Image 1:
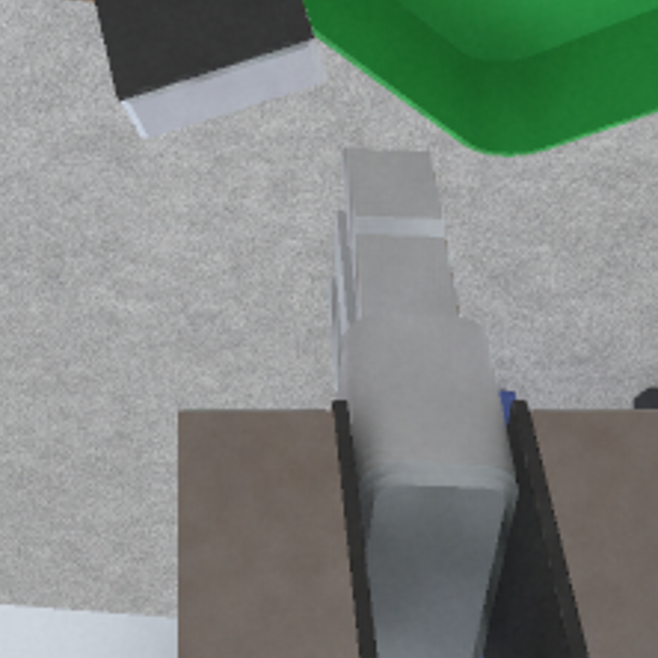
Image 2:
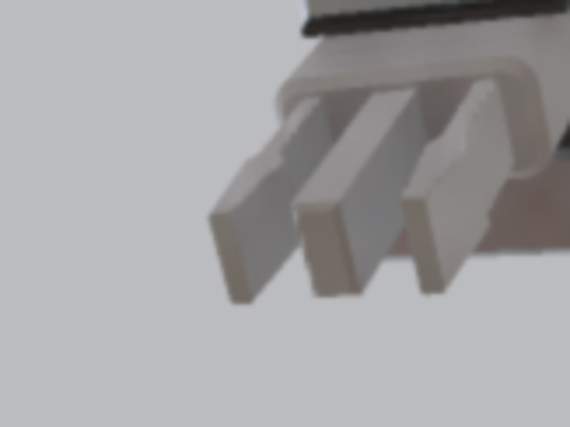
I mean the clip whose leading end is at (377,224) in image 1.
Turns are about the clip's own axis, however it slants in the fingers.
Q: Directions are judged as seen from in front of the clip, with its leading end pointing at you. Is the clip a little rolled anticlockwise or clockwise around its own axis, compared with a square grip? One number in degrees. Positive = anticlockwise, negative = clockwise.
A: 1.8
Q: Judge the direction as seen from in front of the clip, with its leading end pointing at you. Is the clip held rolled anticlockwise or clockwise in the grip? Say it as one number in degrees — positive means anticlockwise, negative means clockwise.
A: 1.8
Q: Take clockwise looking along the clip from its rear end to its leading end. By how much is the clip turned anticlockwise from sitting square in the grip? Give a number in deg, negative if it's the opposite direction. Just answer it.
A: -1.8
